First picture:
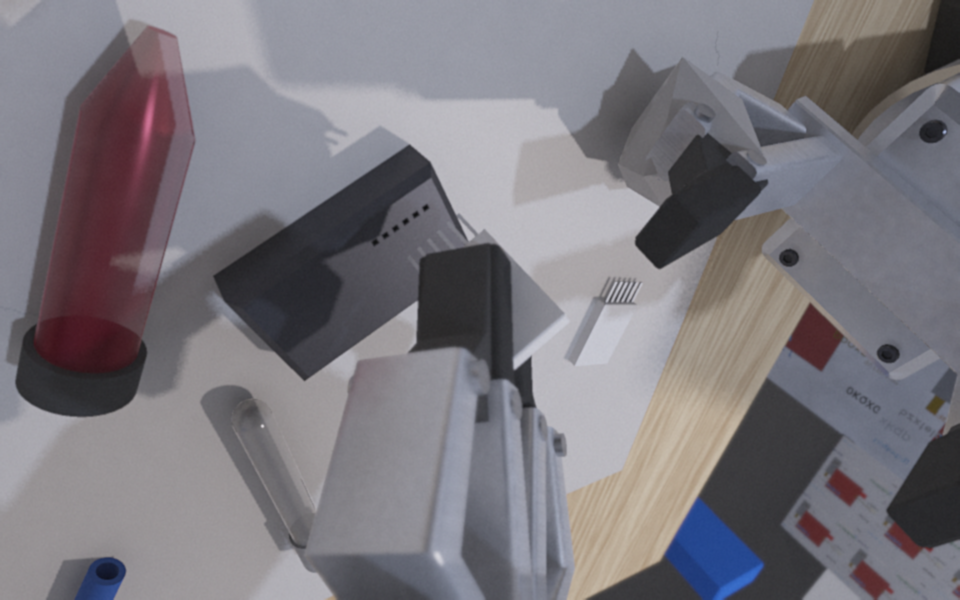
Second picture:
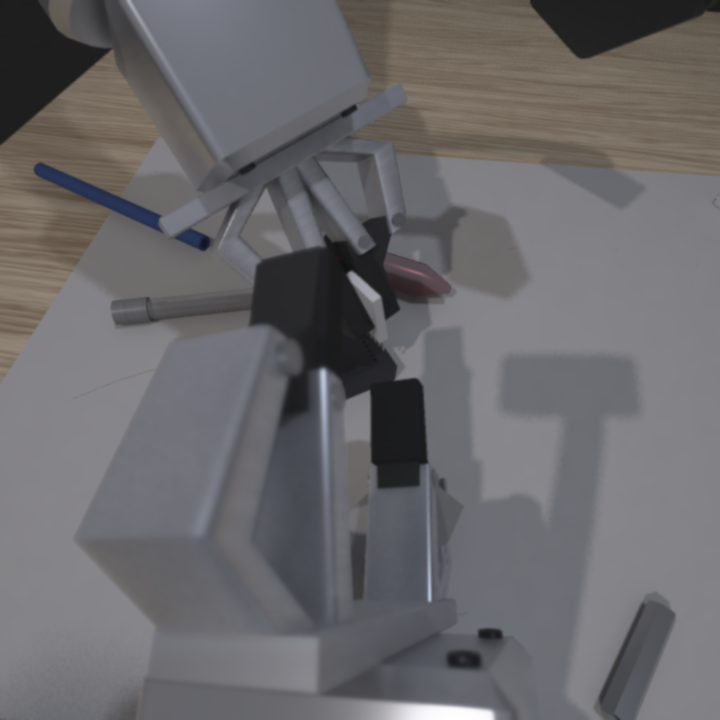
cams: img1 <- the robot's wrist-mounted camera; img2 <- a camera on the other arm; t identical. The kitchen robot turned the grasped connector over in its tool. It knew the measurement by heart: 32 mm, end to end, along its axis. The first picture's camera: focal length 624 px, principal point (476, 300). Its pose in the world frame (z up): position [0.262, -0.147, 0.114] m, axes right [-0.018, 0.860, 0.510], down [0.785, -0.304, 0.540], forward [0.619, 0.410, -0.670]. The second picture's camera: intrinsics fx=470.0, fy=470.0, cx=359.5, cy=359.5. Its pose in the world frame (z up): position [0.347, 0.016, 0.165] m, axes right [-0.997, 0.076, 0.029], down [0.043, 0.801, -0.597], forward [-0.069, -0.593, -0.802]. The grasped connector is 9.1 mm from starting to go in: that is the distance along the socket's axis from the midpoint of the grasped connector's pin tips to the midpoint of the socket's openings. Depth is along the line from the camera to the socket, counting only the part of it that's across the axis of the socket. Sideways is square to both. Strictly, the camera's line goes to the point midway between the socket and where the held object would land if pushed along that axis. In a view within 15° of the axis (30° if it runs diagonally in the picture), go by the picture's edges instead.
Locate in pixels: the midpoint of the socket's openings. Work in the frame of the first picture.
(400, 225)
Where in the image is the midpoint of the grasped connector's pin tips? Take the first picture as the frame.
(433, 236)
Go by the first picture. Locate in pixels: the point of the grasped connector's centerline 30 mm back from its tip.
(523, 340)
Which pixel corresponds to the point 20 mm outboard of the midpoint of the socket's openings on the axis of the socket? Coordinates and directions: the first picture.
(447, 274)
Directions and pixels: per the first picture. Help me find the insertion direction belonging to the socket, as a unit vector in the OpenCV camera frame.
[-0.51, -0.54, 0.67]
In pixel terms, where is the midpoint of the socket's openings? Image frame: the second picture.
(368, 348)
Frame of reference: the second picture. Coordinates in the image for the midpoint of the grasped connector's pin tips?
(373, 339)
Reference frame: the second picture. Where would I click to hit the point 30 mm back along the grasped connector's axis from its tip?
(363, 290)
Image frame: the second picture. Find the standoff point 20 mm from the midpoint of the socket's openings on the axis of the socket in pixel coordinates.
(370, 315)
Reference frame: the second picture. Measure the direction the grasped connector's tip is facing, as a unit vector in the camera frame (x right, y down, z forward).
[0.14, 0.53, 0.84]
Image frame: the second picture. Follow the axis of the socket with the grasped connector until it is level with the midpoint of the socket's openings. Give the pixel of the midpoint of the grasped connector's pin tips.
(372, 353)
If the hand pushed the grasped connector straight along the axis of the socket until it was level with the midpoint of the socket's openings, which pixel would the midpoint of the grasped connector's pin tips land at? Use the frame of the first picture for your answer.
(413, 215)
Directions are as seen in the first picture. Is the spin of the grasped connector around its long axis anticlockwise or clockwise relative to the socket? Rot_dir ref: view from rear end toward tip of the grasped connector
Anticlockwise
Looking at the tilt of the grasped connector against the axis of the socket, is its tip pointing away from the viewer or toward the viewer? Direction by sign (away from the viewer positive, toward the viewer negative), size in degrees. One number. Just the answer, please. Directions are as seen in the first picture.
-10.5
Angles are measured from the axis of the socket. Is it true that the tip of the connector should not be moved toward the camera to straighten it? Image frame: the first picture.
Yes
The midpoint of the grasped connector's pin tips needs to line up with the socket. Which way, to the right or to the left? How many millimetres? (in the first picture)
Left, 3 mm
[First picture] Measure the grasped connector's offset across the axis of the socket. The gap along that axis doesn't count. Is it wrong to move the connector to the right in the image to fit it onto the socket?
Yes
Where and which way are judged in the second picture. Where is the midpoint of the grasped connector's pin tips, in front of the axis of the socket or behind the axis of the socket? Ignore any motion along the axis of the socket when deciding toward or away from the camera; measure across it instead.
In front
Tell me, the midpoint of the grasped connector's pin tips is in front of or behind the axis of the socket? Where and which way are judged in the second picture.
In front
